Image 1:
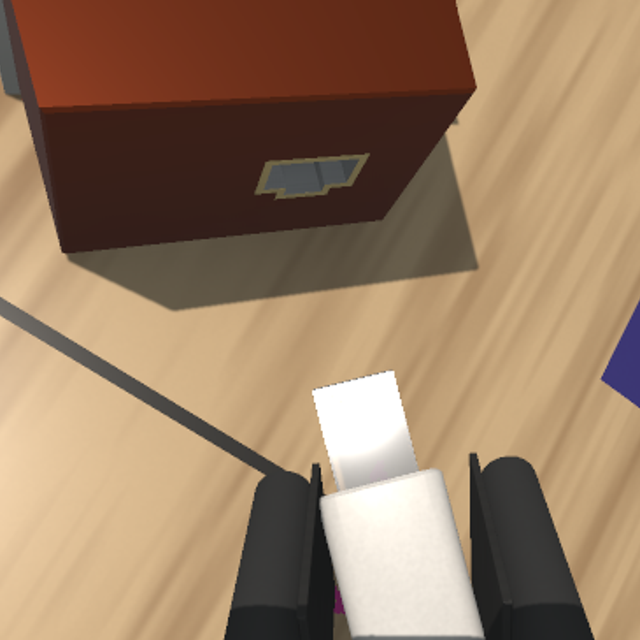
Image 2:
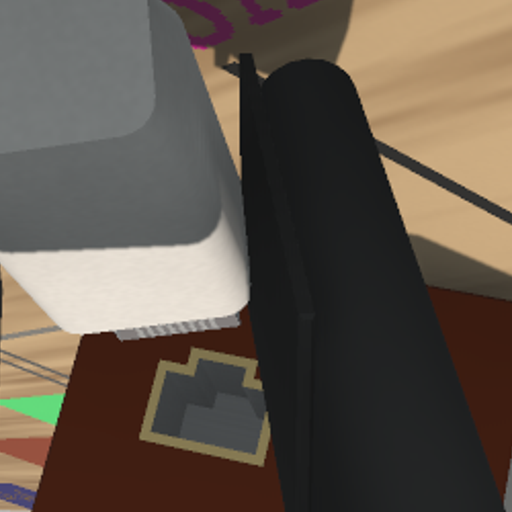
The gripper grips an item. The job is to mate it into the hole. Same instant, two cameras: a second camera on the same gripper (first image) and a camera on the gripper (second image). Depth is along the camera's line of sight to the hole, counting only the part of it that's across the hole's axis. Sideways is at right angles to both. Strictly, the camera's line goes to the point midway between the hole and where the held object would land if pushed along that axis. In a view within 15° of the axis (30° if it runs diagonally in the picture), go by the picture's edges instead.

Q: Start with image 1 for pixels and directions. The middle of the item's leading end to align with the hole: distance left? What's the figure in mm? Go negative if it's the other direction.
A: -1.4

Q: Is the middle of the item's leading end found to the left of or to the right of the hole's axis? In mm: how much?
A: Left, 1.4 mm

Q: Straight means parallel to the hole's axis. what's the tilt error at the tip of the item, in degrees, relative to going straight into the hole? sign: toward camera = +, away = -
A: -2°

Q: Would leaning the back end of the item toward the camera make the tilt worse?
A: Yes

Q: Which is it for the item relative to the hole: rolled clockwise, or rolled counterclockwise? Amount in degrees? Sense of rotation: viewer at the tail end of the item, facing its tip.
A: Counterclockwise, 19°

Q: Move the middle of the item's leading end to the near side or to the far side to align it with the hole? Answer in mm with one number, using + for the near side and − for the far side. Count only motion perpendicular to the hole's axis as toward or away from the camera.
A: +3.5

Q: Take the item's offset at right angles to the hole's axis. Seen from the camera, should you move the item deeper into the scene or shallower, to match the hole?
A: Shallower
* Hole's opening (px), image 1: (311, 174)
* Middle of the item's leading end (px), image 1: (353, 383)
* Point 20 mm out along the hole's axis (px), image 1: (346, 315)
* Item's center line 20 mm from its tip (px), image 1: (388, 519)
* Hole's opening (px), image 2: (210, 412)
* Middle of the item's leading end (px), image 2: (178, 300)
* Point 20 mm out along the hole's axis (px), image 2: (181, 363)
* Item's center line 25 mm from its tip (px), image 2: (125, 214)
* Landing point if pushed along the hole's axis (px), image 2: (220, 380)
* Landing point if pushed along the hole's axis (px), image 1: (304, 186)

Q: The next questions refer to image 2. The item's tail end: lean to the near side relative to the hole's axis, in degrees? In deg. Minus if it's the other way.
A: +2

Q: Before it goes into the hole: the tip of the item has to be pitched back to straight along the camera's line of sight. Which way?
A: Toward the lens
